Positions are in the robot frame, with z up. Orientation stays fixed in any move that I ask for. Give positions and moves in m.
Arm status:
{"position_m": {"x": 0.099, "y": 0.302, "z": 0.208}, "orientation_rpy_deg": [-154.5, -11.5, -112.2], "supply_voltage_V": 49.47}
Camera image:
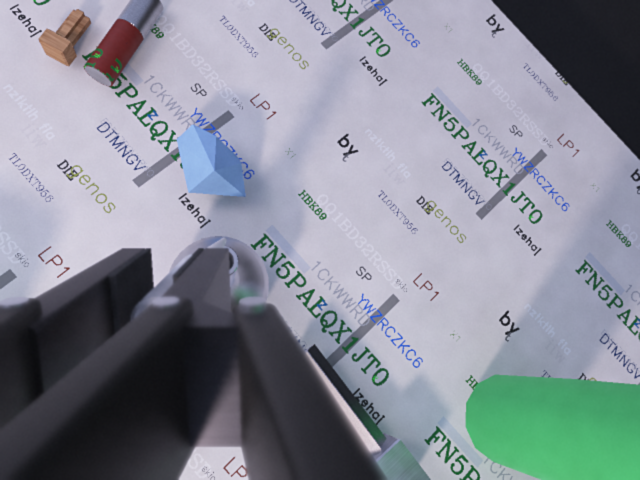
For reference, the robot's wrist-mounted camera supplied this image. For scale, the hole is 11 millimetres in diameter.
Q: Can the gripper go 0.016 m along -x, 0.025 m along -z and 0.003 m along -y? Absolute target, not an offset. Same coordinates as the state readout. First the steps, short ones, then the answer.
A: Now at {"x": 0.099, "y": 0.302, "z": 0.208}
Move by {"x": -0.016, "y": -0.003, "z": -0.025}
x: 0.099 - 0.016 = 0.083
y: 0.302 - 0.003 = 0.299
z: 0.208 - 0.025 = 0.183
Answer: {"x": 0.083, "y": 0.299, "z": 0.183}
